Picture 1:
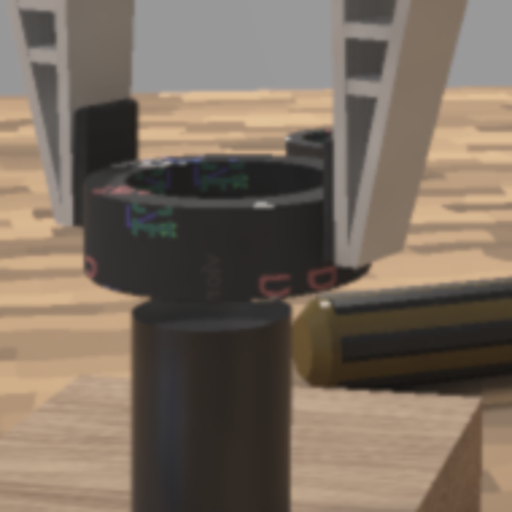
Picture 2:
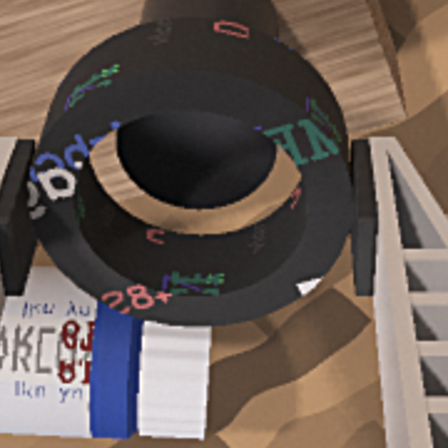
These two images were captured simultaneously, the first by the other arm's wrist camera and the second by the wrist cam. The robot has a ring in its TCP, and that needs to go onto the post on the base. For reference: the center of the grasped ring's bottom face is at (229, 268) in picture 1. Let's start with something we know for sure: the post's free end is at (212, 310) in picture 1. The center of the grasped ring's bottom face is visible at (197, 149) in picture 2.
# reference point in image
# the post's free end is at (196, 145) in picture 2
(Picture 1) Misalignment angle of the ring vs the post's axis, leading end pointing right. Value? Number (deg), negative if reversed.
0.2
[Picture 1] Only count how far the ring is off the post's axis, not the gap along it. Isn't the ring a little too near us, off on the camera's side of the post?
No
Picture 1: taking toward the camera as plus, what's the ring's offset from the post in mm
-2.0 mm
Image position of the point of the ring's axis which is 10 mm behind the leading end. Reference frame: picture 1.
(229, 191)
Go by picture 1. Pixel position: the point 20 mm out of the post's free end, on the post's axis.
(213, 156)
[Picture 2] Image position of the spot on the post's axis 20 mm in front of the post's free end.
(185, 247)
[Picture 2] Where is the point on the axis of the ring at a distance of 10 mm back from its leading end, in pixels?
(192, 199)
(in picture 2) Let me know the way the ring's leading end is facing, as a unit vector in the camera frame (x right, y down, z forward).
[0.00, -0.57, 0.82]
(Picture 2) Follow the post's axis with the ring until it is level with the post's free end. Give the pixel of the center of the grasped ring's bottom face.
(200, 126)
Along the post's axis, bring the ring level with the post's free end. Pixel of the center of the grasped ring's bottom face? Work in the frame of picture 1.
(229, 306)
